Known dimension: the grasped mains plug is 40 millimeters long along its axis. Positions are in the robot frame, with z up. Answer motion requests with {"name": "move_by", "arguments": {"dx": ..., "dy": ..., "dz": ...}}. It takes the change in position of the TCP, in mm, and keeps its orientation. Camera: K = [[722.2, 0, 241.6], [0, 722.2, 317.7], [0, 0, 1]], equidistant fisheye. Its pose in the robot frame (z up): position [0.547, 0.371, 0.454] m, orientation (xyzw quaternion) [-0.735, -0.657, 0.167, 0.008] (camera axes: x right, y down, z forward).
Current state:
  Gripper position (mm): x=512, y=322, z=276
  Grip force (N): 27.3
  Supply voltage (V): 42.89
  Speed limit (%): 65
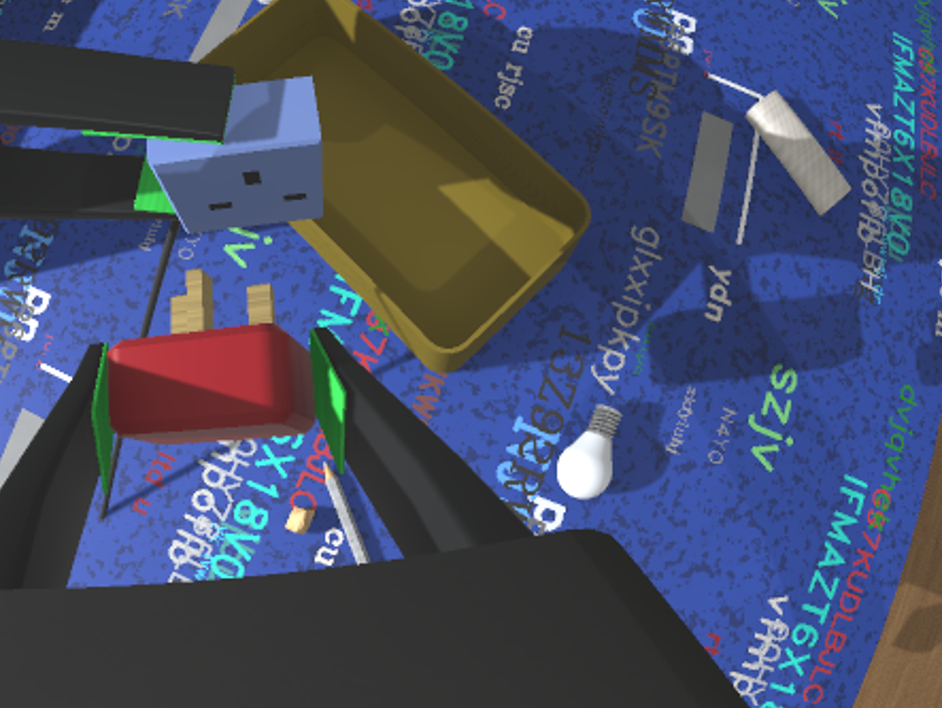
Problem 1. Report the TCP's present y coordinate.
322 mm
